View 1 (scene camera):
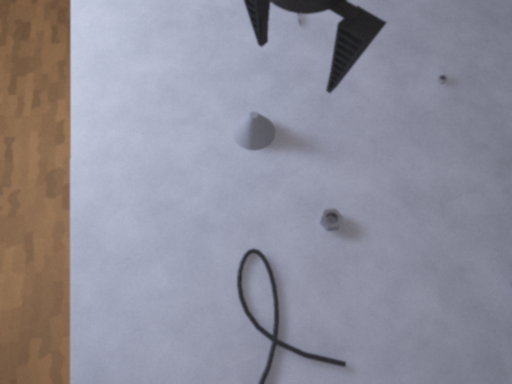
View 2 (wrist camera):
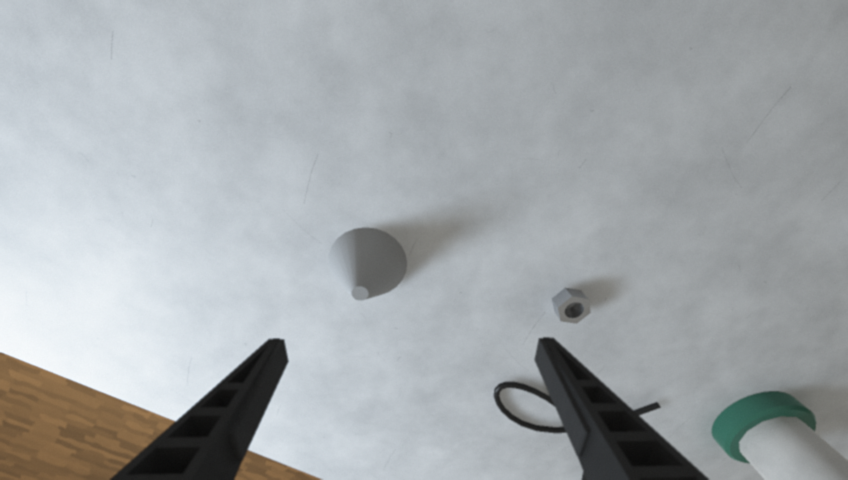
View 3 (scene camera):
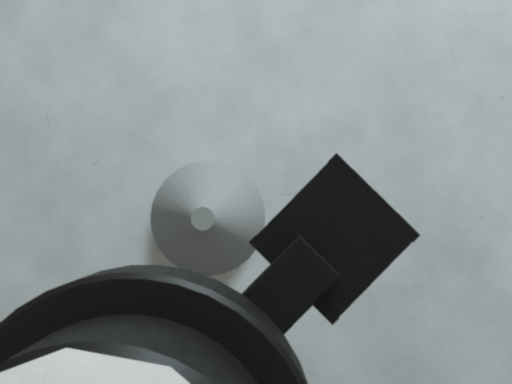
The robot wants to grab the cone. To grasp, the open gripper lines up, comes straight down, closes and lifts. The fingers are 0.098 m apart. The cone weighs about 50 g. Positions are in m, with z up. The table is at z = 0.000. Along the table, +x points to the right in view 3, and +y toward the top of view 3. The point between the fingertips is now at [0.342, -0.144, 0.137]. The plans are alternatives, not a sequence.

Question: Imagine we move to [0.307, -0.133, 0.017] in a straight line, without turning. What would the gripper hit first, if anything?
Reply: The cone

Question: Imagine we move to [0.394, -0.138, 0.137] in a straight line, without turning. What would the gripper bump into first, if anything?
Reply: Nothing

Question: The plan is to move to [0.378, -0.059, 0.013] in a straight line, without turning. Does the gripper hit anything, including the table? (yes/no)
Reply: yes
